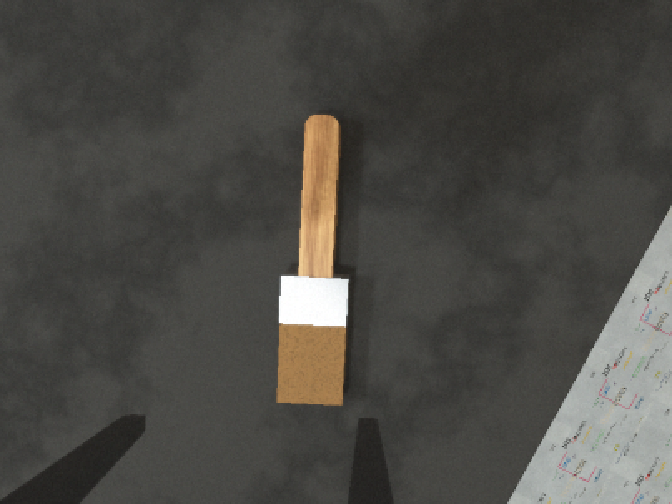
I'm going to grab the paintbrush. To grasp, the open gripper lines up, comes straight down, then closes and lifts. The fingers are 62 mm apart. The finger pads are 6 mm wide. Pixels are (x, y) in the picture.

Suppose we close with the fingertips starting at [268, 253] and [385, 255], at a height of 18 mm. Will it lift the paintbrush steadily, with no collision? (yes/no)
no
